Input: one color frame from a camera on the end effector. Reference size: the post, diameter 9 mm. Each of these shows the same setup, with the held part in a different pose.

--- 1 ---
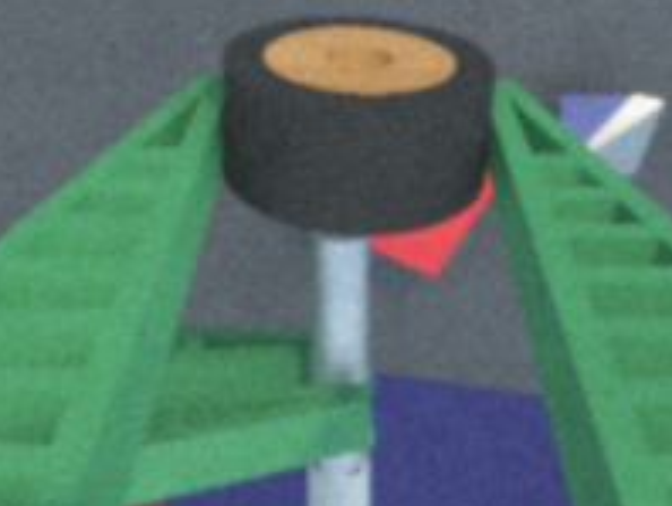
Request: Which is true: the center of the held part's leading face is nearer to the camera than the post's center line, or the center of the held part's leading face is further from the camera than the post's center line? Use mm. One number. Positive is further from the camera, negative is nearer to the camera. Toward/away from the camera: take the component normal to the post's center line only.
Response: -10.9

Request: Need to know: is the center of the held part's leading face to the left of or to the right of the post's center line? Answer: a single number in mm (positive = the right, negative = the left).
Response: +1.6
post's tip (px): (341, 228)

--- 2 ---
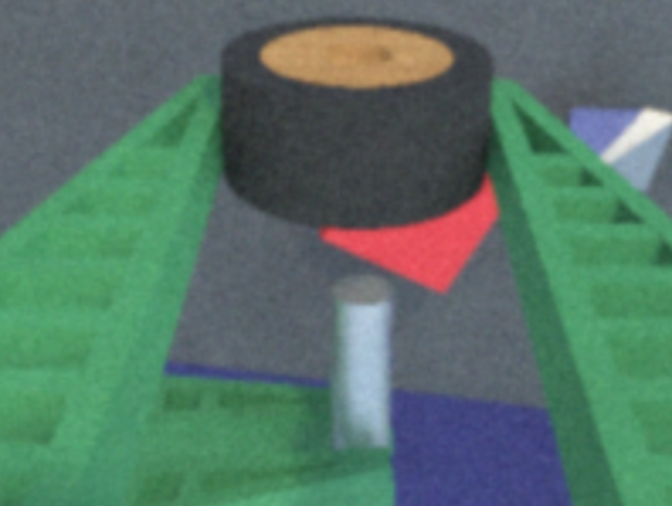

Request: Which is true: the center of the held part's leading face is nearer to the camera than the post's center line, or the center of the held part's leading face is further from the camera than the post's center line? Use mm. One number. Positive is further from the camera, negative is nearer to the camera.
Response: -3.3

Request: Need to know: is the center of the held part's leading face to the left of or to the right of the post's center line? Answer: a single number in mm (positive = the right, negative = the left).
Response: -1.5
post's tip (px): (363, 290)

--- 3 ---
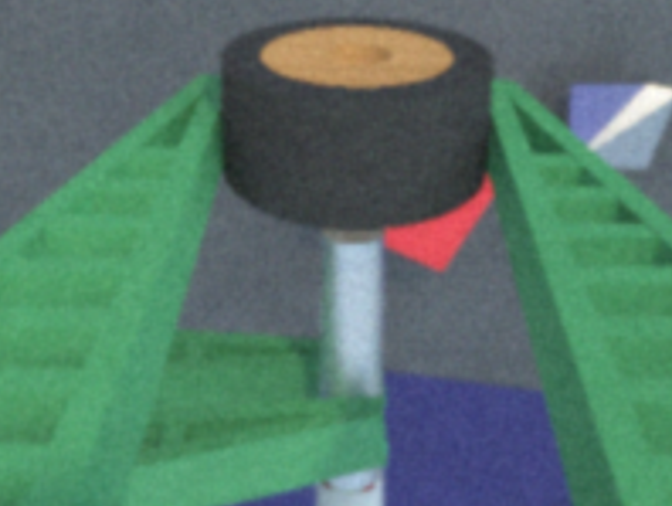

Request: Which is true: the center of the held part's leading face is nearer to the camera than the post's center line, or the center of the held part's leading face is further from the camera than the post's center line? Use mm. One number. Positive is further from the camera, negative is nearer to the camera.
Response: 0.0

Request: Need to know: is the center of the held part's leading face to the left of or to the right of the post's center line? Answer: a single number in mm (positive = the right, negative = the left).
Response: 0.0
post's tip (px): (354, 229)

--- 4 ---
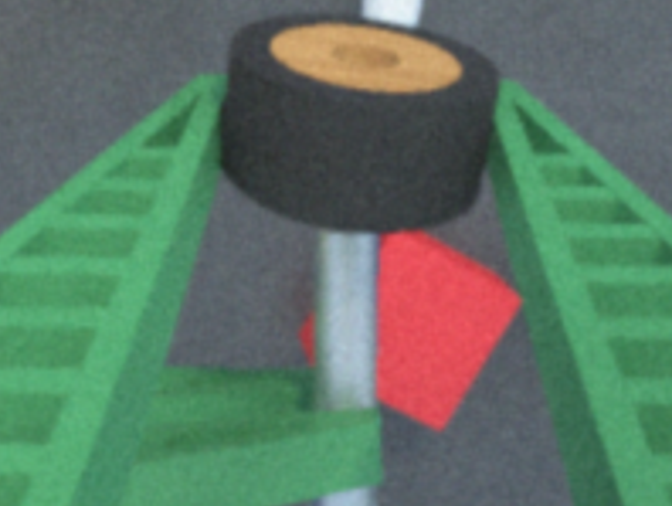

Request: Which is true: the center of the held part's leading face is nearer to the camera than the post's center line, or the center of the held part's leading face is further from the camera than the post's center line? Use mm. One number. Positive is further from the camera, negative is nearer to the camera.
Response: 0.0

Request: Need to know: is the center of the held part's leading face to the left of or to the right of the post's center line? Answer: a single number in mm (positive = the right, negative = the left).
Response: +0.1
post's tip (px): (347, 226)

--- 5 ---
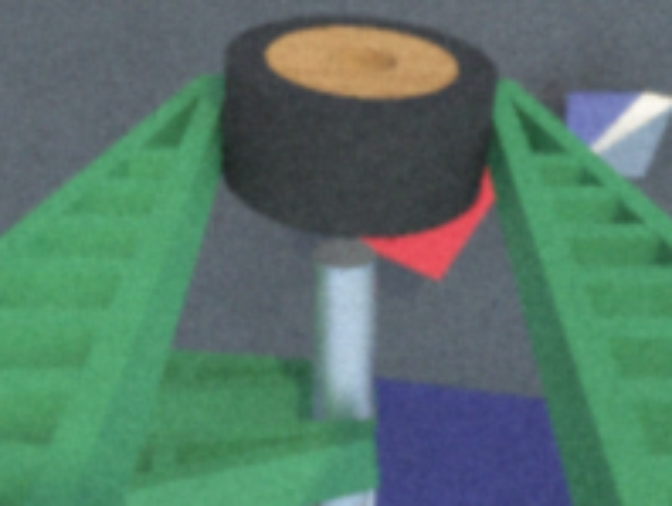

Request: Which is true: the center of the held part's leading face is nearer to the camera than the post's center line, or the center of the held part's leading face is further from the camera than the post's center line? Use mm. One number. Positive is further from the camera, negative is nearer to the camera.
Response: +1.5

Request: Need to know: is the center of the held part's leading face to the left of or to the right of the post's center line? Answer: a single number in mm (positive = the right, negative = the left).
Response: +0.9
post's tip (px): (344, 253)

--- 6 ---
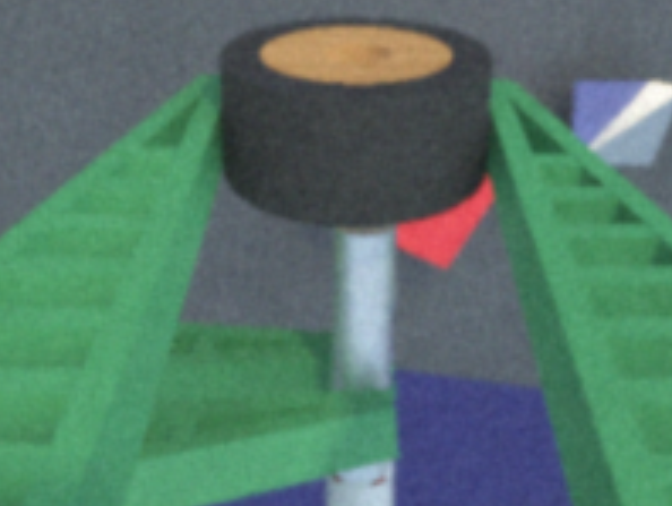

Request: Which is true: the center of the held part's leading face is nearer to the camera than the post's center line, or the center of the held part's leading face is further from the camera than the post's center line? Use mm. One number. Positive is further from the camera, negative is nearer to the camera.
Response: 0.0

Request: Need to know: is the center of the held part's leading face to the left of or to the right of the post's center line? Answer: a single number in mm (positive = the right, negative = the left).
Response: -1.5
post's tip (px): (365, 221)
